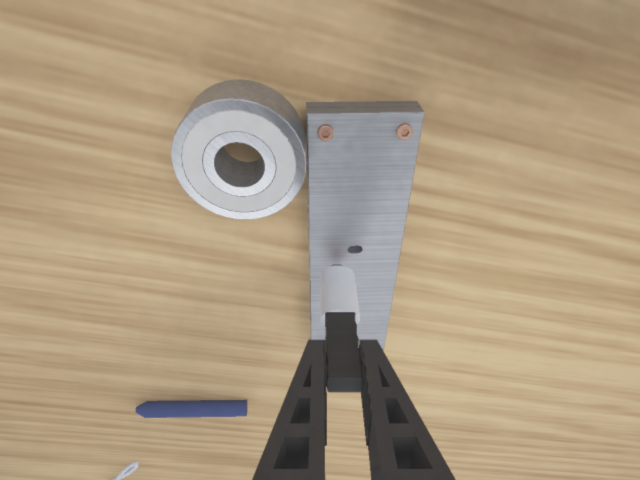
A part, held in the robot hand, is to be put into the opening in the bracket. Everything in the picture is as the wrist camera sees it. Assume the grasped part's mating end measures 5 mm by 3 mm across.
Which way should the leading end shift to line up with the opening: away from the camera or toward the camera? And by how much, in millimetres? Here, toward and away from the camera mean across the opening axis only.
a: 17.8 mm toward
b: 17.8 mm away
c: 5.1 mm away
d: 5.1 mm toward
d
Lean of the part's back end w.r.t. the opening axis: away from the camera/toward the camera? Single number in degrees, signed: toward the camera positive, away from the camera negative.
9
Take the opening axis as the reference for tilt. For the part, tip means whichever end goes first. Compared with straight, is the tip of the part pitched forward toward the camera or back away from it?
The tip is pitched back away from the camera.
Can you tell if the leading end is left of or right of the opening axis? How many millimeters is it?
7.7 mm left
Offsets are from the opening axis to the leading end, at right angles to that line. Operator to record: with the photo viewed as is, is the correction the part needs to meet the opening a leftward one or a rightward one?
Rightward
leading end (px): [336, 267]
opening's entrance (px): [355, 249]
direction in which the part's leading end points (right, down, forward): [0.00, -0.50, 0.87]
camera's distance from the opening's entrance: 14.8 cm
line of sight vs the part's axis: 34°
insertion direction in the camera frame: [-0.04, -0.62, 0.78]
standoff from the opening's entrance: 2.7 mm
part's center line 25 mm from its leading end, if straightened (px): [342, 318]
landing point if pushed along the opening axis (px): [336, 262]
